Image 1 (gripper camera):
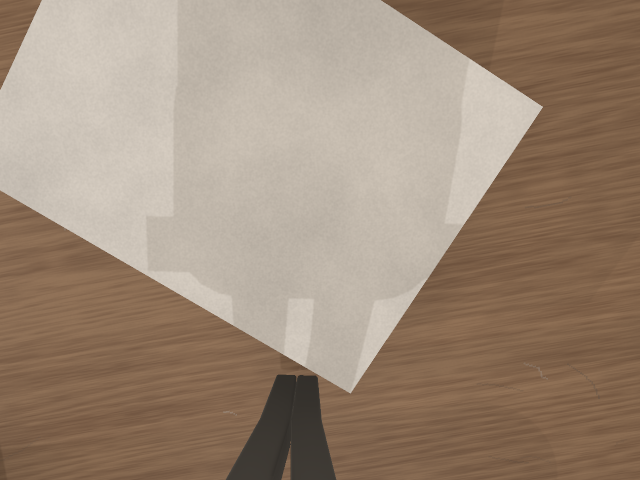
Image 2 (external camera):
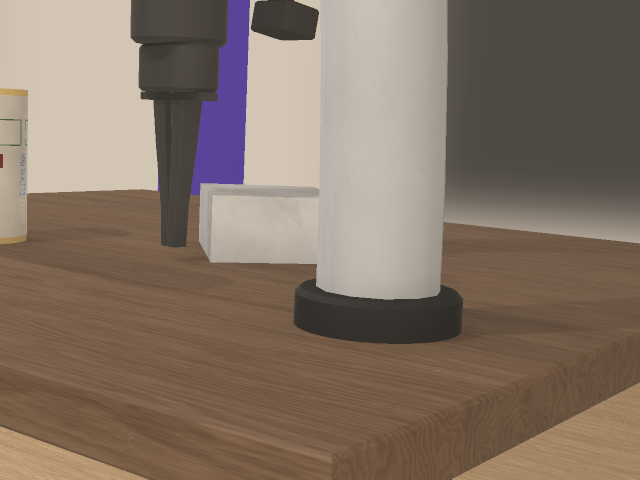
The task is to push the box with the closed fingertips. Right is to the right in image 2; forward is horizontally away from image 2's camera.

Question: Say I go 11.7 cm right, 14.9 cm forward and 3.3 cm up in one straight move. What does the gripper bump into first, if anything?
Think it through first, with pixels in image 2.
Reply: Path of the gripper's tip: (173, 245) to (331, 194)
Height above the table: 1.1 cm to 4.3 cm
After 2.4 cm, a finger hits the box at (211, 193).
Answer: The box
